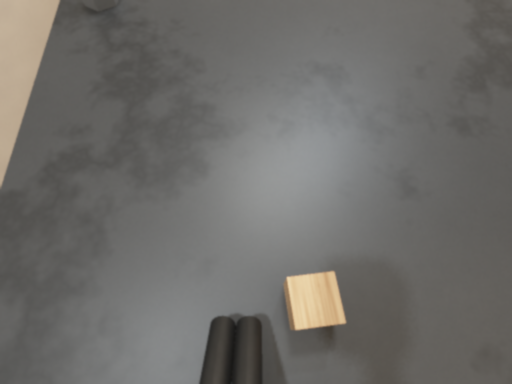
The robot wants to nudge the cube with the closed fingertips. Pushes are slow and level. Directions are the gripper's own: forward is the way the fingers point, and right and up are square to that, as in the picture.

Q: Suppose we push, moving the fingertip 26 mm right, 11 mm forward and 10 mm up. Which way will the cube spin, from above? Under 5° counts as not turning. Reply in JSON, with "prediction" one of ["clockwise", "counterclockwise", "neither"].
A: {"prediction": "clockwise"}
